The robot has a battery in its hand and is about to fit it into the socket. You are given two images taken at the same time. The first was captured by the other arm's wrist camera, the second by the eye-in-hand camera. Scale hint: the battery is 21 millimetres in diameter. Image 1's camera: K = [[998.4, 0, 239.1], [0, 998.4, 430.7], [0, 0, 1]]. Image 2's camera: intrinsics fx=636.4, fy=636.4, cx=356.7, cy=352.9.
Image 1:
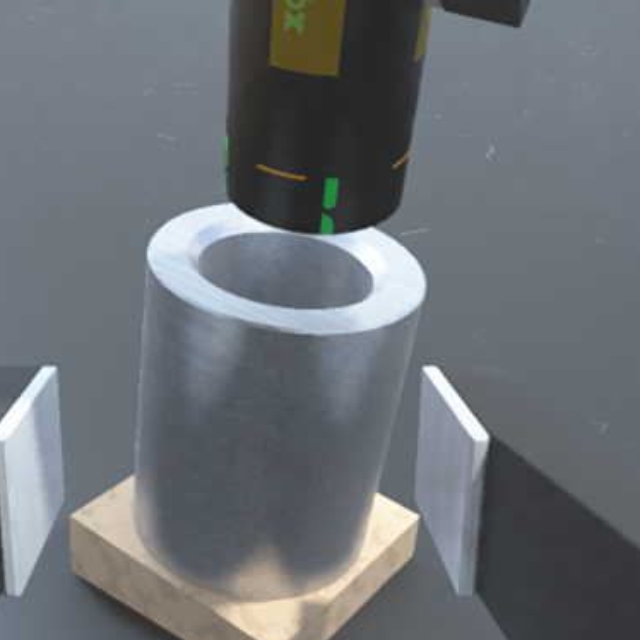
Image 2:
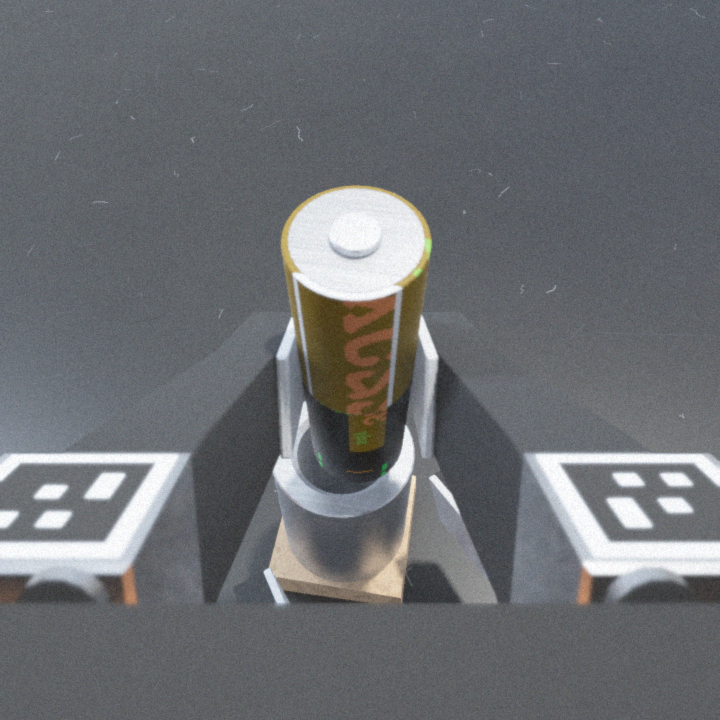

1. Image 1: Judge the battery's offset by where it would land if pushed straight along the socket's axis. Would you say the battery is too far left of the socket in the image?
No

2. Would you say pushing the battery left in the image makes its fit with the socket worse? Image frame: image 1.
No

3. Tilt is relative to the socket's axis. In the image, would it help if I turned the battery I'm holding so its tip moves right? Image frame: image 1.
No

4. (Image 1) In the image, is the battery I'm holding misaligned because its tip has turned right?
Yes

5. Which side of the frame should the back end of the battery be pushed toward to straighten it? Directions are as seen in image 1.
Right

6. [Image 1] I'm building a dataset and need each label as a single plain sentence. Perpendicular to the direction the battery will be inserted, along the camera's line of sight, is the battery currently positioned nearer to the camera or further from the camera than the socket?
It is positioned nearer to the camera.

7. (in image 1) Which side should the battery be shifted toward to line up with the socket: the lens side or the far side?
the far side

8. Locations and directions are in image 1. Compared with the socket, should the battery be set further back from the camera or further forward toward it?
Further back

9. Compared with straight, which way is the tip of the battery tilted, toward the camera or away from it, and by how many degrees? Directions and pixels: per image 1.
Away from the camera, 7°

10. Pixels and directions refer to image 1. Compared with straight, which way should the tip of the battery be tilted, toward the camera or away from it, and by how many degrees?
Toward the camera, 7°
